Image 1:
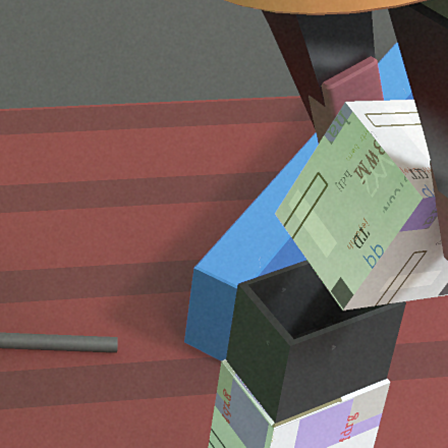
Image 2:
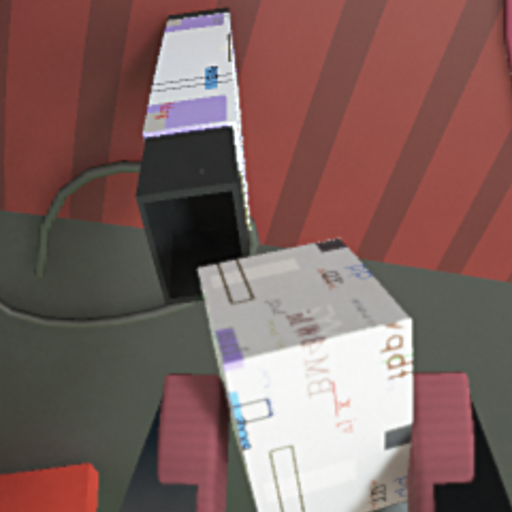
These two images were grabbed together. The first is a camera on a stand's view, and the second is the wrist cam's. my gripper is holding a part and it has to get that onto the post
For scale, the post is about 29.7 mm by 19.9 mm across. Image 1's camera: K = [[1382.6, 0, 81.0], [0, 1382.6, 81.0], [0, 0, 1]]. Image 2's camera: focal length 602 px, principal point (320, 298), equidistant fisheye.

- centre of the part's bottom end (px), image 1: (372, 254)
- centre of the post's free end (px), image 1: (321, 293)
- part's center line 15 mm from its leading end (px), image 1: (410, 199)
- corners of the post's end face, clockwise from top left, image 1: (237, 283), (350, 244), (406, 302), (290, 346)
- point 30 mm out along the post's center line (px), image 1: (344, 185)
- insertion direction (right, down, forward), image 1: [-0.05, 0.81, 0.58]
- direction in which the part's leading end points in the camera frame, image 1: [-0.36, 0.75, 0.56]
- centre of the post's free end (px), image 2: (198, 248)
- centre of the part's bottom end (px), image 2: (282, 338)
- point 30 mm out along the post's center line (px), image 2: (199, 360)
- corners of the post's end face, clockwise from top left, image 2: (135, 196), (237, 182), (253, 294), (166, 305)
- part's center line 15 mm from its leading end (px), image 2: (304, 385)
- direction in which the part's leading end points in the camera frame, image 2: [-0.29, -0.44, 0.85]
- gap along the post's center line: 2.48 cm
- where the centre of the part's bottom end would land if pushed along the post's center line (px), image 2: (269, 250)
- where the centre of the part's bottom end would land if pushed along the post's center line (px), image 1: (351, 343)
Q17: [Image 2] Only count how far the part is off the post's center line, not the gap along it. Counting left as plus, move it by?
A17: 14.8 mm
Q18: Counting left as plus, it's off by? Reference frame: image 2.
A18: -14.8 mm
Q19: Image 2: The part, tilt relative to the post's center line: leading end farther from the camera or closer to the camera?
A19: farther
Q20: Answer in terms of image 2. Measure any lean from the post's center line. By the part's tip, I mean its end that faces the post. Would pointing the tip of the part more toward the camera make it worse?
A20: No
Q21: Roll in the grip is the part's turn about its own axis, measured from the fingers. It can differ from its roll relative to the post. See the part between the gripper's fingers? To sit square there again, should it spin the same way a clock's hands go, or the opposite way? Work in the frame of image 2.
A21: It should spin the same way as a clock's hands, by 4.9°.
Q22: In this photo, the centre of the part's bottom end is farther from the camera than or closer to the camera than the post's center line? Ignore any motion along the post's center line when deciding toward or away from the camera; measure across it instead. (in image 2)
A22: farther
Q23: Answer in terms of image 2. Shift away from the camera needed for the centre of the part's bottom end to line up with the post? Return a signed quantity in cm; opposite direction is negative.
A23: -0.18
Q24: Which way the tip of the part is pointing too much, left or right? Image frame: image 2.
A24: It points too much to the left.
